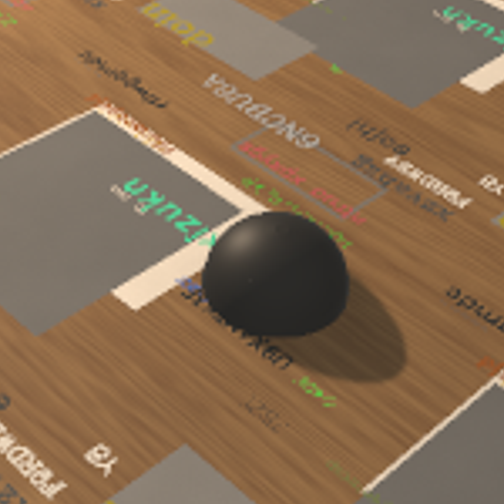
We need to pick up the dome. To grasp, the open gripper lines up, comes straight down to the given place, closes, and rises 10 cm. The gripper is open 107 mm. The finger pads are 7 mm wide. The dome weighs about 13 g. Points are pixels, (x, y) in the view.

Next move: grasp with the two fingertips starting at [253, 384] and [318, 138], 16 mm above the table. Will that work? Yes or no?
No
